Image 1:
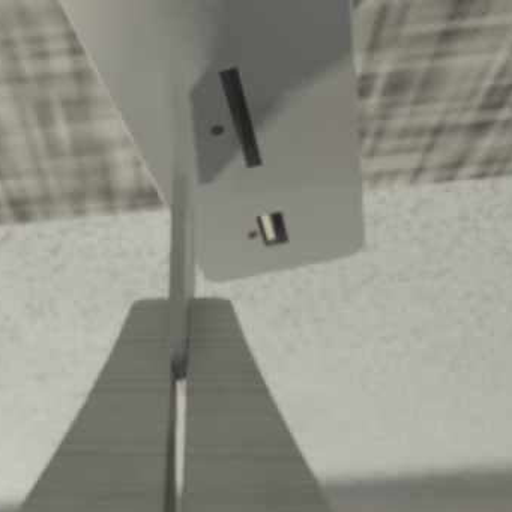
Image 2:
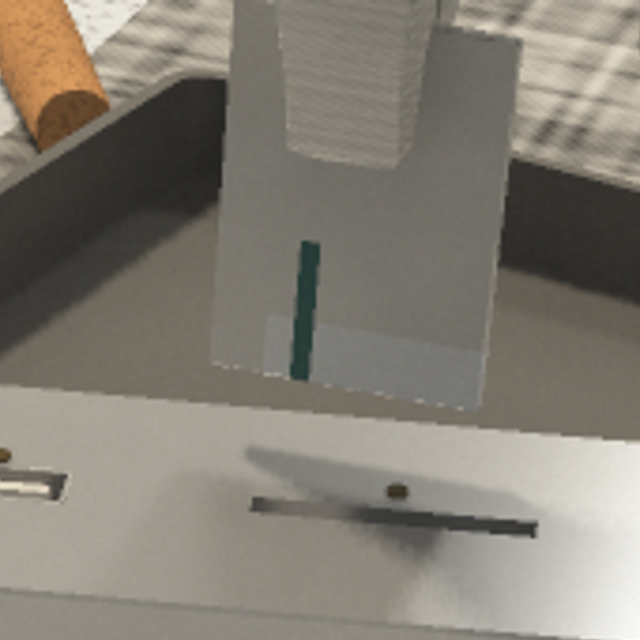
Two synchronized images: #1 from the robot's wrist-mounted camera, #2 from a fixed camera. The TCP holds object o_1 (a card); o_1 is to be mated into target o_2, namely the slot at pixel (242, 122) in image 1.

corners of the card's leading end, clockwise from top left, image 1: (173, 145), (187, 144), (196, 229), (185, 229)
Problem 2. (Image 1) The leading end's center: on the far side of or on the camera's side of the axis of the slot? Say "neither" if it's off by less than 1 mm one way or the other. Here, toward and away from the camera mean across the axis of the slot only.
far side
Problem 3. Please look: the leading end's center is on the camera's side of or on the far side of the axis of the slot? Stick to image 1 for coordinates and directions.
far side
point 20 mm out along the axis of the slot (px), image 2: (409, 302)
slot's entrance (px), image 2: (394, 517)
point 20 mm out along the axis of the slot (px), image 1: (258, 231)
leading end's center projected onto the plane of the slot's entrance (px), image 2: (341, 449)
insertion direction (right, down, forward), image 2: [-0.08, 0.78, 0.62]
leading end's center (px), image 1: (186, 191)
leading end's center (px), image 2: (344, 385)
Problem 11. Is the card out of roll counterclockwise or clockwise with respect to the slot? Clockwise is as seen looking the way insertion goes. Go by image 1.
clockwise
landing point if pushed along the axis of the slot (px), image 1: (182, 159)
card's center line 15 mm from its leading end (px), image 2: (360, 217)
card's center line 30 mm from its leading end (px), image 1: (181, 358)
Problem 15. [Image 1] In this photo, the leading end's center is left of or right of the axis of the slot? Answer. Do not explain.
left
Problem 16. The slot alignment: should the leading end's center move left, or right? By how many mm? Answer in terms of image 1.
right, 10.4 mm
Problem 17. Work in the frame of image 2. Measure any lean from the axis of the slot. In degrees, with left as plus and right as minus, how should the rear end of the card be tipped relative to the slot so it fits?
+2°
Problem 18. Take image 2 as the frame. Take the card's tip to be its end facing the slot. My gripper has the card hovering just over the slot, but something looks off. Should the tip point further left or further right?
Further right.
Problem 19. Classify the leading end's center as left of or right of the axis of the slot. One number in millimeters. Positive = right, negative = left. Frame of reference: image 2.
-5.0
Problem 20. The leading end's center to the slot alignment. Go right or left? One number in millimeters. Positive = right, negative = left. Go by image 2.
5.0
